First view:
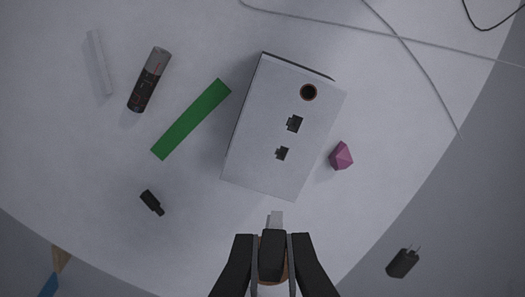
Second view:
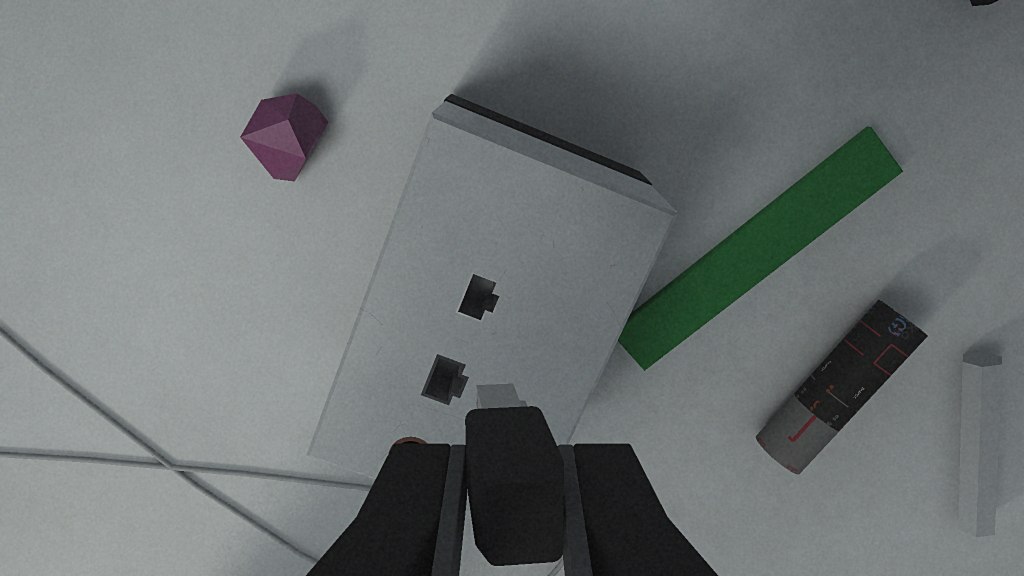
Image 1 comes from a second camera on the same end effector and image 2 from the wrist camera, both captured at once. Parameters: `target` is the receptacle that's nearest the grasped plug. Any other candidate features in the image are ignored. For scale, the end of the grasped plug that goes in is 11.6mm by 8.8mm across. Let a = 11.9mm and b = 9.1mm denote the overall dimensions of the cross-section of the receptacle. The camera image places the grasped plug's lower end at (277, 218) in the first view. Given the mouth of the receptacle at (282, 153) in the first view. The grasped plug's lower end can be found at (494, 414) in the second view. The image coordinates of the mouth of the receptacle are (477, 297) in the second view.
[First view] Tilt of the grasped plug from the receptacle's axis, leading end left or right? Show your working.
Leading end at (277, 218)
30 mm back along its center line: (271, 259)
If it were straight, that would be at (279, 255)
The difference has a component of 7.8 px left
At about 2.05 px/mm, that's 7.8 / 2.05 = 3.8 mm
Its back end leans asin(3.8 / 30) = 7° that way, so its leading end points right
=> Right
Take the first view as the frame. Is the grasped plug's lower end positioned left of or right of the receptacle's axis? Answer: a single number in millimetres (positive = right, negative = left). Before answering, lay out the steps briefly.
Leading end at (277, 218), receptacle at (282, 153)
Gap along the axis ≈ 79.4 mm
Pushed straight in, it lands at (274, 157)
Its miss has a component of 8.5 px left
Scale that way ≈ 1.23 px/mm
Offset = 8.5 / 1.23 = 6.9 mm
=> -6.9
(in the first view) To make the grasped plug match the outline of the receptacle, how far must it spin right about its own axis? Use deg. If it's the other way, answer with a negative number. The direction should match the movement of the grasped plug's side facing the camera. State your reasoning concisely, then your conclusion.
Across its leading end, its midline runs from (269, 217) to (284, 218)
Matched to the receptacle, that would run from (270, 215) to (284, 220)
So it's rolled about 22° left
=> +22
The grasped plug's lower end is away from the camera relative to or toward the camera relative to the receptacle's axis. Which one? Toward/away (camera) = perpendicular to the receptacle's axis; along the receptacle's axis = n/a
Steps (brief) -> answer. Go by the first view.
The first view: leading end at (277, 218), receptacle at (282, 153)
The second view: leading end at (494, 414), receptacle at (477, 297)
Let g be the gap along the axis, d the offset away from the first view's camera, and s the offset to the right in the first view
s ≈ -6.9 mm
In the first view it looks 36.4 mm out along the axis: 0.43 g + 0.9 d + 0.03 s = 36.4
In the second view it looks 20.5 mm out along the axis: 0.31 g - 0.93 d + 0.2 s = 20.5
Solving: g = 79.2 mm, d = 2.9 mm
=> Away
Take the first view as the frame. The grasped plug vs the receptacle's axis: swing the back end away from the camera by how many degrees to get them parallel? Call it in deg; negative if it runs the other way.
-5
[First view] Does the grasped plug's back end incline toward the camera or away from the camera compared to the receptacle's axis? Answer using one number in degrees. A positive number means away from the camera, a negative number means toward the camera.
+5
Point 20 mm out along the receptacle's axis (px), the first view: (283, 164)
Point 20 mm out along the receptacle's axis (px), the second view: (473, 321)
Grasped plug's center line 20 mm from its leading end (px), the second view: (507, 460)
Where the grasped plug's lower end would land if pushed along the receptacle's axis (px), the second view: (501, 285)
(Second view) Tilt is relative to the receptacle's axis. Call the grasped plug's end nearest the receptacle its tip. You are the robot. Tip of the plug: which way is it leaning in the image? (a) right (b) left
b
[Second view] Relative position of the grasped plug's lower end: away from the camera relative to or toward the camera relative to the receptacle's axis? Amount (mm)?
Toward, 4.1 mm
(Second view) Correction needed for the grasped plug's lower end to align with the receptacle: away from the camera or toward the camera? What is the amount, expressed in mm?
Away, 4.1 mm
